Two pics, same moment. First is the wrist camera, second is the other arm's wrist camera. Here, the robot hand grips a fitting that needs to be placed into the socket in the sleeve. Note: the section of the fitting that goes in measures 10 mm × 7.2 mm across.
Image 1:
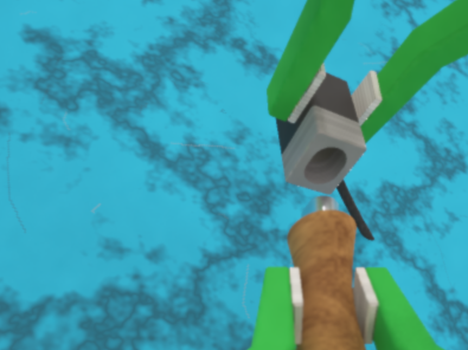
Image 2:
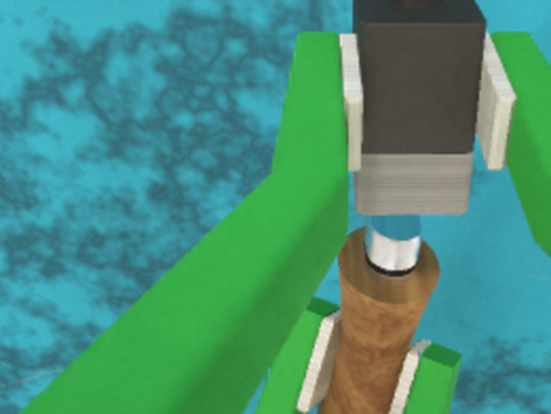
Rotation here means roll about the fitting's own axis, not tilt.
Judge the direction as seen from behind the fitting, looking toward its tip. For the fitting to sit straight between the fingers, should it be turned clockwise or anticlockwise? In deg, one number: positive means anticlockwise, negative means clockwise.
26

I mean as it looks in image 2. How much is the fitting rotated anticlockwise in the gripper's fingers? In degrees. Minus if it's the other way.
26

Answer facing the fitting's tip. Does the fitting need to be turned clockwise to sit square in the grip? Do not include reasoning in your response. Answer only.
Yes

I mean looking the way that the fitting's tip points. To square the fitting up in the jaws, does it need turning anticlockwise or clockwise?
Anticlockwise

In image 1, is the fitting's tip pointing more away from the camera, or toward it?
Away
